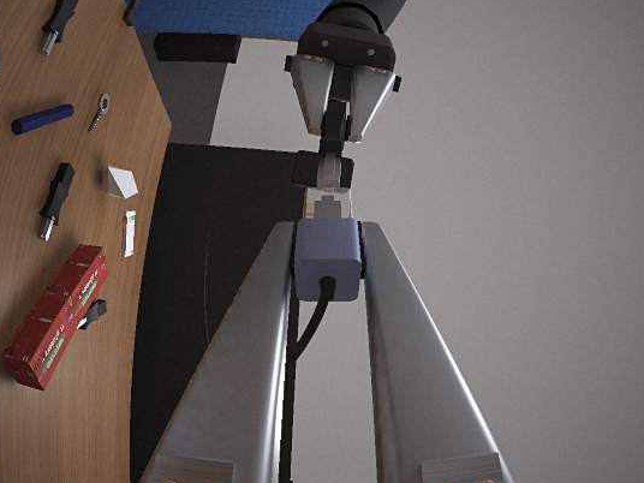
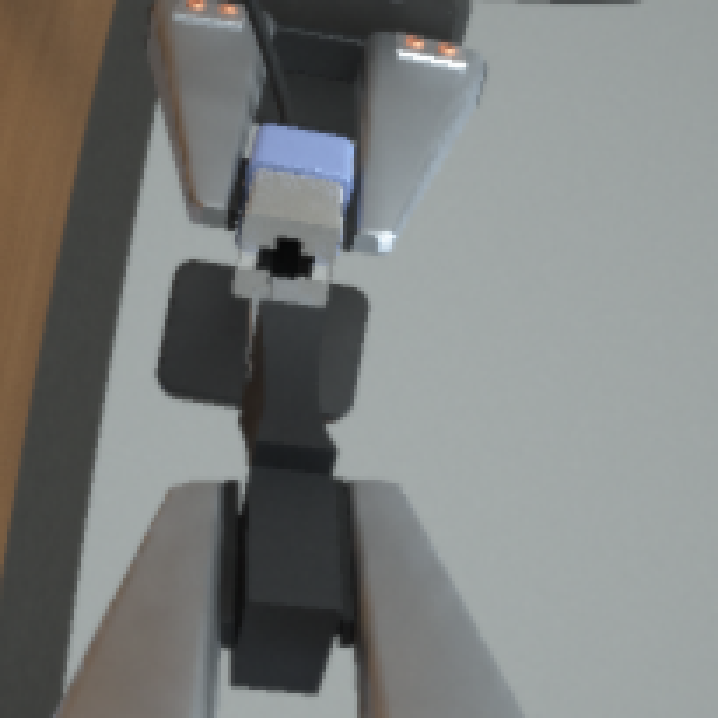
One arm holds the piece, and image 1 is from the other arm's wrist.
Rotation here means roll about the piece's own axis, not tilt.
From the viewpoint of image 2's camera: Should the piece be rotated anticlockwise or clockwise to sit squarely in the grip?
Anticlockwise
